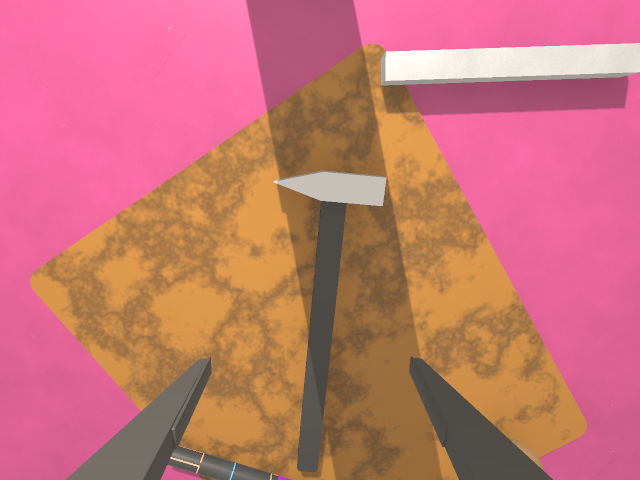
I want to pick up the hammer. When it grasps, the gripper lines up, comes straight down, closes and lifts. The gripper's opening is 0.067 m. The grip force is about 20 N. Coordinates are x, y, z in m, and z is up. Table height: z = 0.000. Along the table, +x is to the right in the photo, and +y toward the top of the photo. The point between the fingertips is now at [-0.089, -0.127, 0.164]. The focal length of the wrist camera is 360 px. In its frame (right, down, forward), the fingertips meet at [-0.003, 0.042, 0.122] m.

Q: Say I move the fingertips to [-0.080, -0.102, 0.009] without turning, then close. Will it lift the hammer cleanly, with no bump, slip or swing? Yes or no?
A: Yes
